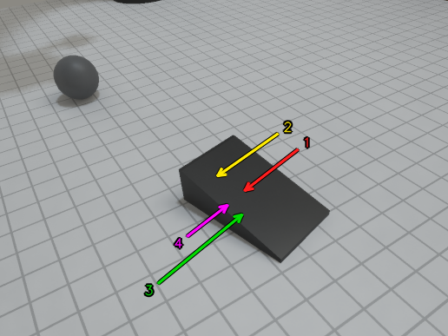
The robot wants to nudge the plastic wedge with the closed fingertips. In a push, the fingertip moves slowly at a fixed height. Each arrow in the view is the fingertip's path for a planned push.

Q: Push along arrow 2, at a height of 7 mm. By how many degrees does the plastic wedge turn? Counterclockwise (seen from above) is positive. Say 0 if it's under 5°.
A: 34
